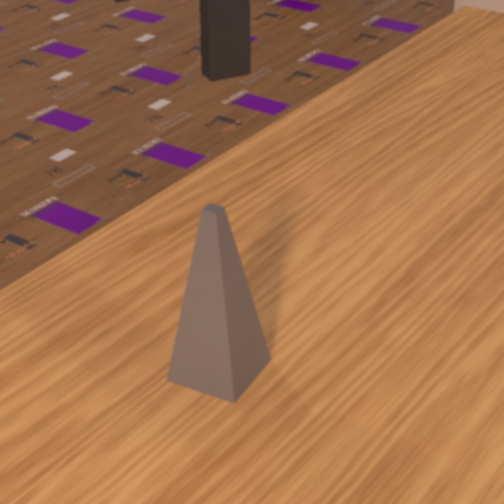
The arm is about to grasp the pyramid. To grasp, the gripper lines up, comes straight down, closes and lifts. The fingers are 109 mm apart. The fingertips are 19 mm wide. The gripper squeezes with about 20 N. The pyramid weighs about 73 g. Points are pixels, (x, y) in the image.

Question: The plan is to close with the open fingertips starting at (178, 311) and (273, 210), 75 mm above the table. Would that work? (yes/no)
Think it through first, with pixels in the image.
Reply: Way in: clear.
The fingers overlap it by 29 mm from their tips.
Width at the pads: 17 mm
Once gripped, the pads press on it about 10° from head-on.
Weight: about 73 g
Center of mass: (217, 323), 4 mm horizontally from the middle of where it's gripped
The pads can hold that.
Answer: yes
